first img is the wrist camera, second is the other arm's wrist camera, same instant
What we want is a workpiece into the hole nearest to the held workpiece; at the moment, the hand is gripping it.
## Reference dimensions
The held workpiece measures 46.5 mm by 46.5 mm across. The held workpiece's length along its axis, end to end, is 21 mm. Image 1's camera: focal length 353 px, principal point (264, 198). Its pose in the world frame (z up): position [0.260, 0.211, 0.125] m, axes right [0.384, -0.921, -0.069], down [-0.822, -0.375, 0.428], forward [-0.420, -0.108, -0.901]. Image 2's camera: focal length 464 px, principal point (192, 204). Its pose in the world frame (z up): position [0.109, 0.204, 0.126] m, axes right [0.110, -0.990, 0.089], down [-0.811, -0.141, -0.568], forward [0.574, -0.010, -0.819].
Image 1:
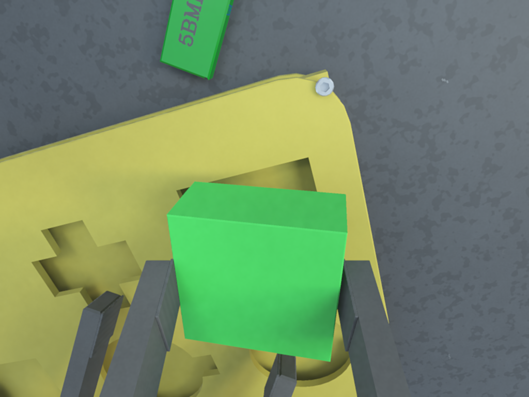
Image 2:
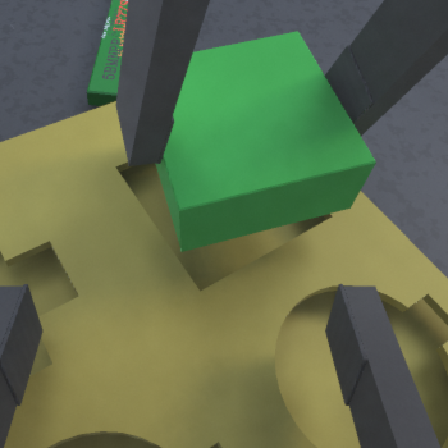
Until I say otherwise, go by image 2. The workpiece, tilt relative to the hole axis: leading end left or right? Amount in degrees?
right, 4 deg
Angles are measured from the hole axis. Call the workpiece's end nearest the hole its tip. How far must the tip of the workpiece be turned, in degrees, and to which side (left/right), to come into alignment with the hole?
4 degrees, left
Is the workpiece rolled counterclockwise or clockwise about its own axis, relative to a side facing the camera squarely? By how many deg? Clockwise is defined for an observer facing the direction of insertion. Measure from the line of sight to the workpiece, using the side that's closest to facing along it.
counterclockwise, 25 deg
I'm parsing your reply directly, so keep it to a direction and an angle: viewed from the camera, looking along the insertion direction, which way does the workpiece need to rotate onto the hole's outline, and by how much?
counterclockwise 17°
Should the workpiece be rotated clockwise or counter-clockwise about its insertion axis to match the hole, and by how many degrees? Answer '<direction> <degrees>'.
counter-clockwise 17
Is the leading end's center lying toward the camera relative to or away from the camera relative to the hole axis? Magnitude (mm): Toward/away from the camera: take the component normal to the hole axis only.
away, 2.7 mm
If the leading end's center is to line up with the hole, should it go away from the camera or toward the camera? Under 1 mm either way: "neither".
toward
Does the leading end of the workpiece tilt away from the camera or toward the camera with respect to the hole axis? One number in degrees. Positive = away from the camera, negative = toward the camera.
5
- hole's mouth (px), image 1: (259, 232)
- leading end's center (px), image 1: (267, 249)
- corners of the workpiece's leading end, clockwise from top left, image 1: (195, 180), (345, 193), (331, 310), (206, 293)
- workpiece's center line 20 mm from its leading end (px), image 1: (255, 290)
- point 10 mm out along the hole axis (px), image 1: (257, 247)
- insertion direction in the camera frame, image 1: [0.07, -0.43, 0.90]
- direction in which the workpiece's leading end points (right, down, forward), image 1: [0.18, -0.46, 0.87]
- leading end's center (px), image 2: (239, 160)
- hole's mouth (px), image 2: (222, 191)
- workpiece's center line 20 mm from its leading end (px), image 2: (245, 112)
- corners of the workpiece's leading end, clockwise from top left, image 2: (141, 117), (285, 86), (350, 209), (181, 252)
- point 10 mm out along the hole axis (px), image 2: (227, 170)
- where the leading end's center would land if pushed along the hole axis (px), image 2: (232, 186)
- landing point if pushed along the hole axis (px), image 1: (269, 230)
